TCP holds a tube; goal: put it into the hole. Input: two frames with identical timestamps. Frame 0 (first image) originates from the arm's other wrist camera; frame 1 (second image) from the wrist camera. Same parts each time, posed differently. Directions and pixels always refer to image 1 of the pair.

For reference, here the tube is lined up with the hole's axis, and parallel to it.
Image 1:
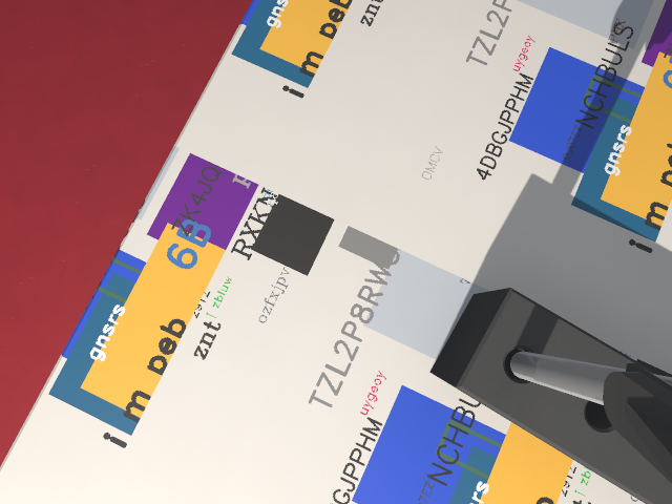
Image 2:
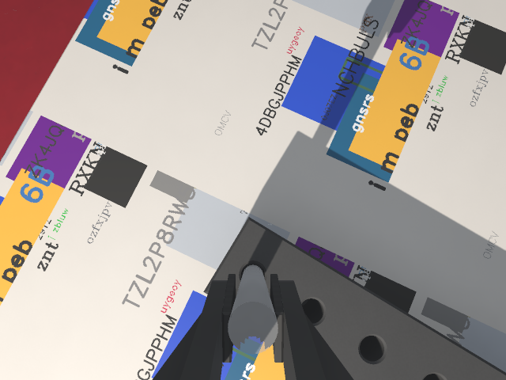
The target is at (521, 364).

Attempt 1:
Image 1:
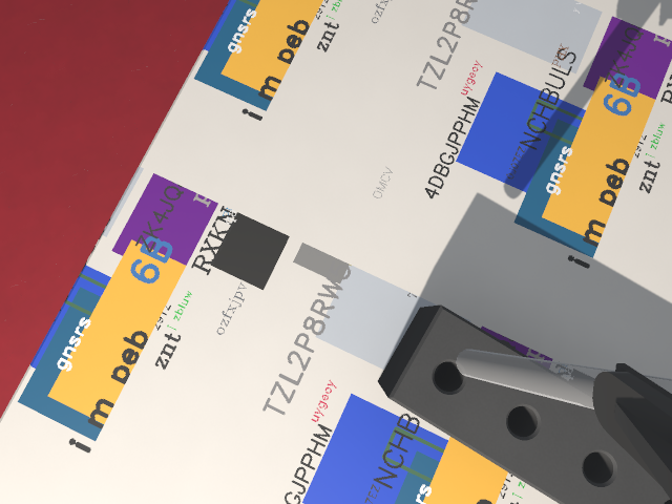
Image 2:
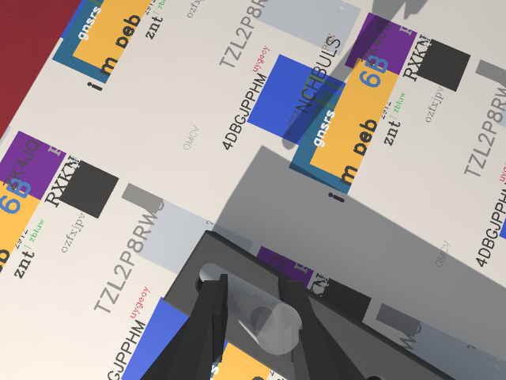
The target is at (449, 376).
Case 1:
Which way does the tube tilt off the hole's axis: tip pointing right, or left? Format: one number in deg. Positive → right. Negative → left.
-14.5
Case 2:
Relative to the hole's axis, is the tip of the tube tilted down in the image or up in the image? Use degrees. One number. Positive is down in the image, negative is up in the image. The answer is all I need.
-0.8
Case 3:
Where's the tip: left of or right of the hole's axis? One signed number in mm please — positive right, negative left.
2.3
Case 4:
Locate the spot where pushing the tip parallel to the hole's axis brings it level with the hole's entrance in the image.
(455, 358)

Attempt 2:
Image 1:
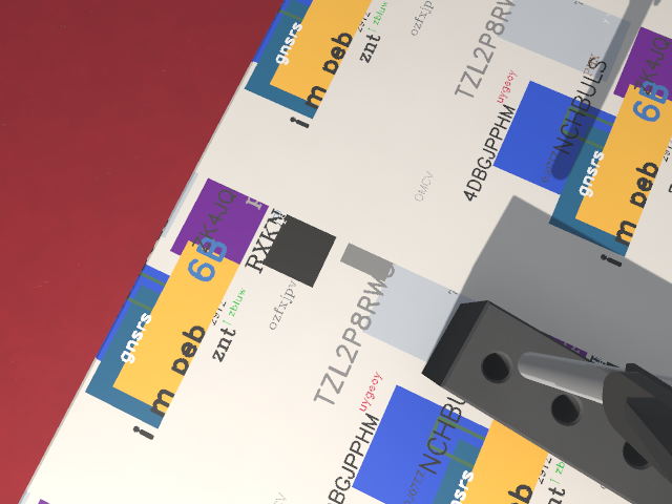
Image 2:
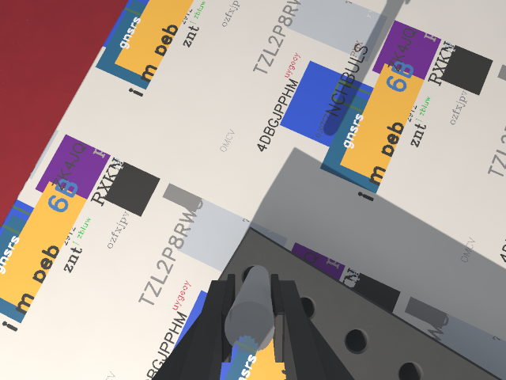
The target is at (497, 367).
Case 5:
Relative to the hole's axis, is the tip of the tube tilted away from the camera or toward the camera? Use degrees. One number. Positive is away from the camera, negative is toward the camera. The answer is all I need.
1.1
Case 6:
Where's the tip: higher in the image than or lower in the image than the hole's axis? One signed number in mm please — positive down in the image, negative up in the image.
-3.7
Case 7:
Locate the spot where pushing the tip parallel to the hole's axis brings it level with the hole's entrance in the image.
(503, 358)

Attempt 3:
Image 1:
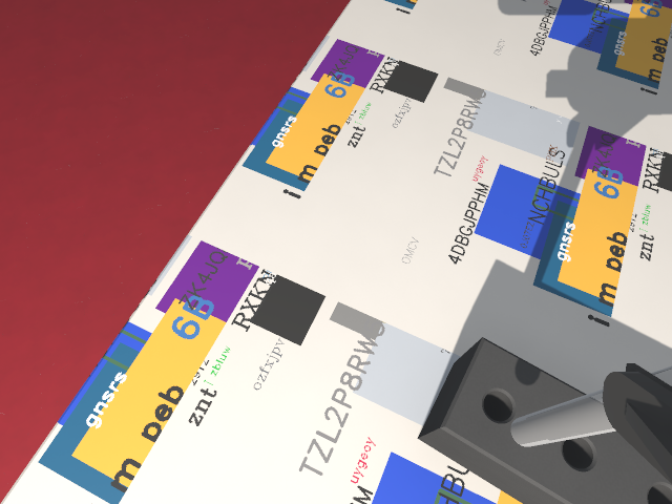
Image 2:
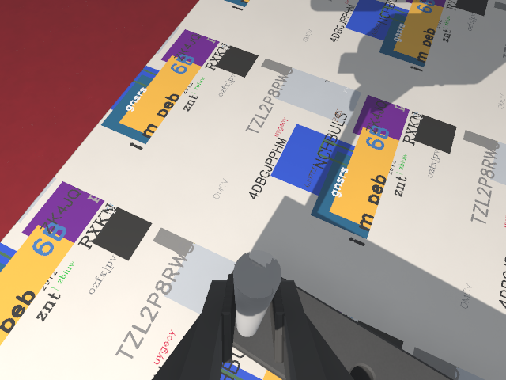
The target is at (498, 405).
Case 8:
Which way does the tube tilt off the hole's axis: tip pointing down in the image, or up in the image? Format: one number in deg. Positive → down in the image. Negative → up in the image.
0.1
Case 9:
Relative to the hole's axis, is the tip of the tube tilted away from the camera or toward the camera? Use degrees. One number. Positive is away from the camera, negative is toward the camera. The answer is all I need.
-0.5
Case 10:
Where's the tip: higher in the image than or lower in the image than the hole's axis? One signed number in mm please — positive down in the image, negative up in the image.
10.0
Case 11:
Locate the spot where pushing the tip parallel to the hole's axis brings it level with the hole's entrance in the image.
(503, 437)
